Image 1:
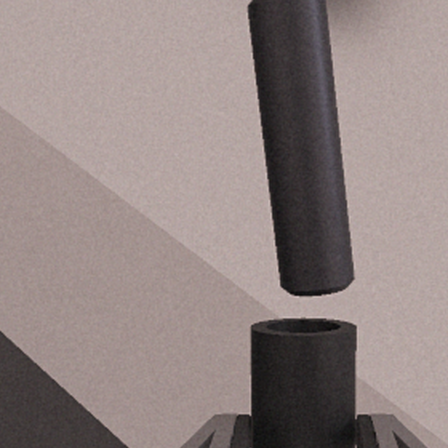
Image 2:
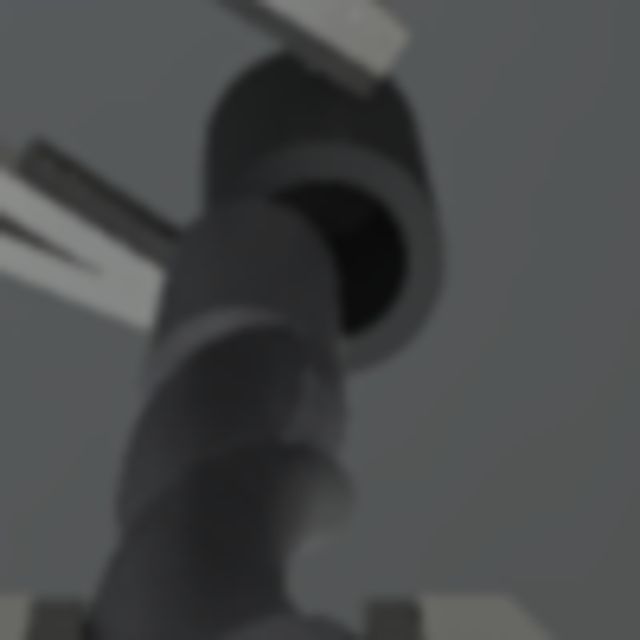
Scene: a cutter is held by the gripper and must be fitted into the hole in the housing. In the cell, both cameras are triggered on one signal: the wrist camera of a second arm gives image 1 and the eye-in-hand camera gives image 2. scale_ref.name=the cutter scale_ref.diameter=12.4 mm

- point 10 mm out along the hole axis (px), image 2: (328, 303)
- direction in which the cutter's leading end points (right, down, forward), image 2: [0.03, -0.06, 1.00]
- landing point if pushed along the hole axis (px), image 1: (318, 331)

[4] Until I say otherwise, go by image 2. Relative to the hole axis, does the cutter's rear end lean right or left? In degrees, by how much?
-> left, 1°

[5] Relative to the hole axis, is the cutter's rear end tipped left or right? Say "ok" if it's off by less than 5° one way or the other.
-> ok
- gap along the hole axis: 7.1 mm
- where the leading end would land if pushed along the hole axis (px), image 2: (248, 252)
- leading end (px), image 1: (318, 289)
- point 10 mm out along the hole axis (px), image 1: (303, 268)

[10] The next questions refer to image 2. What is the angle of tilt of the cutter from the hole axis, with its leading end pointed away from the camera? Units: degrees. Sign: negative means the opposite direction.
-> 8

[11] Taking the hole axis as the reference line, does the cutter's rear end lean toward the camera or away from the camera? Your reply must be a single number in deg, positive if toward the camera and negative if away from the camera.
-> 8
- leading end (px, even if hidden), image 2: (249, 281)
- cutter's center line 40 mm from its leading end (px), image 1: (290, 42)
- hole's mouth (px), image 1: (303, 326)
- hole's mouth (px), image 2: (323, 261)

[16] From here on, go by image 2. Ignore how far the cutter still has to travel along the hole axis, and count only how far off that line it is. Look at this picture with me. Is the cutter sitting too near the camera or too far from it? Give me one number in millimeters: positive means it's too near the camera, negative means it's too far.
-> +1.1 mm

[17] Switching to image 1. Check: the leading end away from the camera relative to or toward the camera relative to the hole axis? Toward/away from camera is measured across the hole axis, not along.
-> toward

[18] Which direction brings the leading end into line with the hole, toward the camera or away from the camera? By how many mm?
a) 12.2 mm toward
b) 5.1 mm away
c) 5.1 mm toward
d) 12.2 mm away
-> b
